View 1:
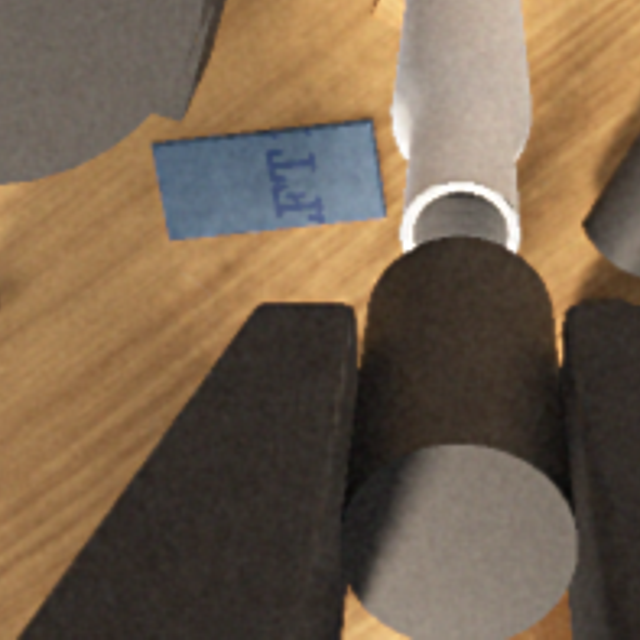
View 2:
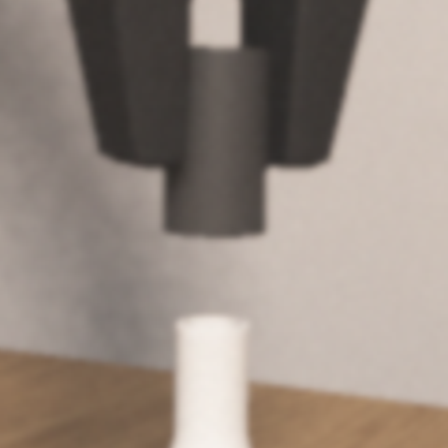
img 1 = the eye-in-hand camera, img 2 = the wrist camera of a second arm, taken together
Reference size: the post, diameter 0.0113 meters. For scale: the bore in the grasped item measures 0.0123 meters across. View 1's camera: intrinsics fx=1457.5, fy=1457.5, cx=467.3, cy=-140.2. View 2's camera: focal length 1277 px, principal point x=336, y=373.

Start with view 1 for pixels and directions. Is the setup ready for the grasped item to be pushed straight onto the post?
Yes. It's lined up and straight, so slide it straight on.
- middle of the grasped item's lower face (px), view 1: x=460, y=318
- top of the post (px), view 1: x=460, y=234
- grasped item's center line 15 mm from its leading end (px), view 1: x=459, y=429
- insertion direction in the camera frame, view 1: [0.00, -0.25, 0.97]
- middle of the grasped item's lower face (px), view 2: x=214, y=232
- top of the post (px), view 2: x=212, y=323
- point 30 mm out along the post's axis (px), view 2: x=215, y=129
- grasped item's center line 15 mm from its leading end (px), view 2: x=215, y=133
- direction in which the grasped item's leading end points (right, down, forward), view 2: [-0.04, 0.97, 0.22]
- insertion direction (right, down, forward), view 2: [-0.04, 0.97, 0.22]
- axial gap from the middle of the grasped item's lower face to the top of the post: 14.4 mm
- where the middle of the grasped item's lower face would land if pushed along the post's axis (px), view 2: x=212, y=323
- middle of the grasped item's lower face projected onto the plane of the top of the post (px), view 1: x=460, y=234
